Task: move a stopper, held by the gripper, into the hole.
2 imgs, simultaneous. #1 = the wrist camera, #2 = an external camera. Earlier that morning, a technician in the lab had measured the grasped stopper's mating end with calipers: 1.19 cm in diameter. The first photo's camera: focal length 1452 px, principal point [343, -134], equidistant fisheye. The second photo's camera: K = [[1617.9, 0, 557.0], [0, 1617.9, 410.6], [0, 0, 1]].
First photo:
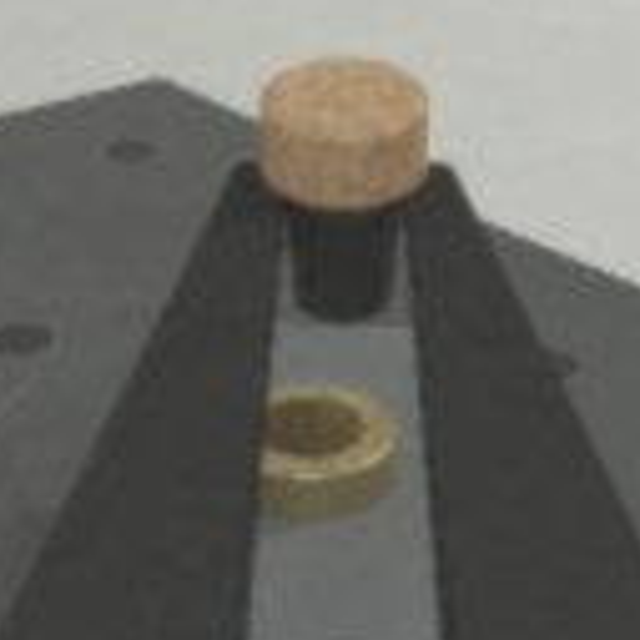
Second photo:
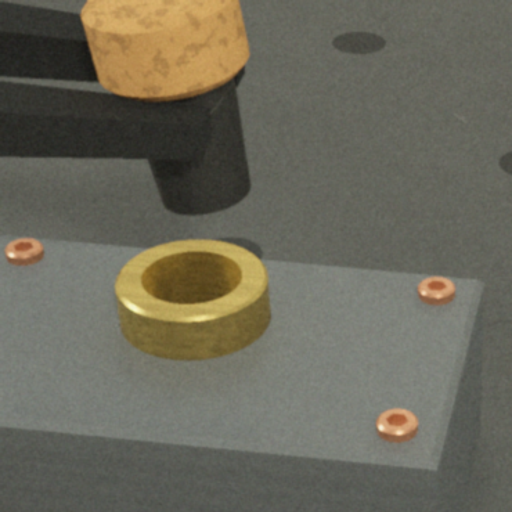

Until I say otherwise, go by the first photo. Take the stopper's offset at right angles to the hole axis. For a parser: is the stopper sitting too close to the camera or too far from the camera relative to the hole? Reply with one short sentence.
It is too far from the camera.

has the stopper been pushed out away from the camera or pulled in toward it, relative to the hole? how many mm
pushed out away from the camera, 4 mm

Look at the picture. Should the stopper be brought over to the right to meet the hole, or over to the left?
left

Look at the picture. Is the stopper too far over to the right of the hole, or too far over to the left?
right

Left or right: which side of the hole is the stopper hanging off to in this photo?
right

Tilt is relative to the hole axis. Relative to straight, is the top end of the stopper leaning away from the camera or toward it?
It leans 8 degrees toward the camera.
